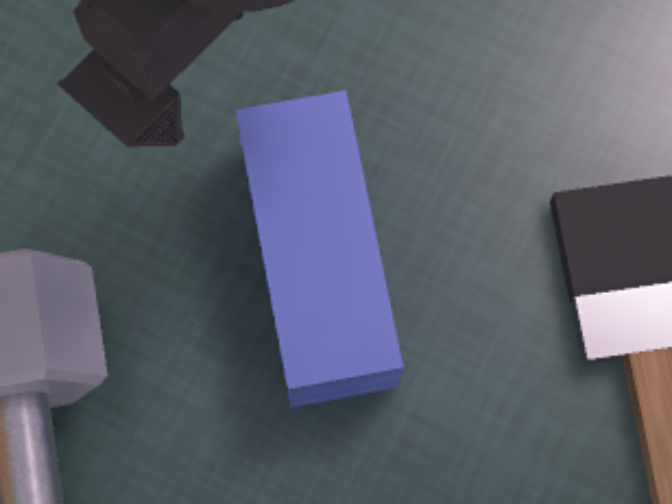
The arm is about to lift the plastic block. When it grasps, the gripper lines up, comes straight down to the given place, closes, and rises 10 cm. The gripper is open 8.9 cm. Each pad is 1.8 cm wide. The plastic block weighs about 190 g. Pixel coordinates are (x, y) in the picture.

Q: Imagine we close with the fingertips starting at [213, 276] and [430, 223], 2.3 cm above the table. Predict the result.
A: It's held firmly, and lifts cleanly.
